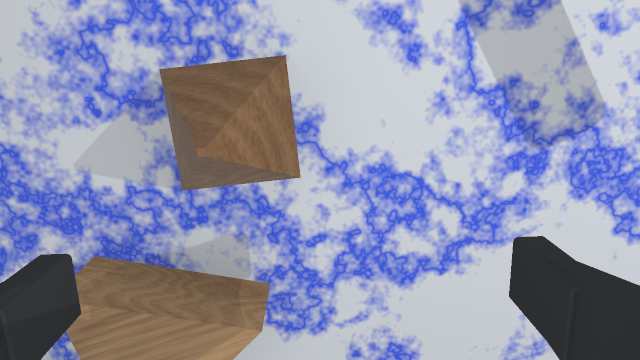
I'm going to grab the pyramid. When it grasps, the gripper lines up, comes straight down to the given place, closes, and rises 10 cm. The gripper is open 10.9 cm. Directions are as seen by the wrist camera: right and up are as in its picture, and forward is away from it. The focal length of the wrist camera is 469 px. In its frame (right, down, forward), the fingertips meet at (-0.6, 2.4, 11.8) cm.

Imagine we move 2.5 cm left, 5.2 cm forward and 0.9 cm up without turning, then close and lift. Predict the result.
The fingers miss it, and close on air.

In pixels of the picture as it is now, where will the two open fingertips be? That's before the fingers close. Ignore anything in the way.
(82, 227) and (384, 216)
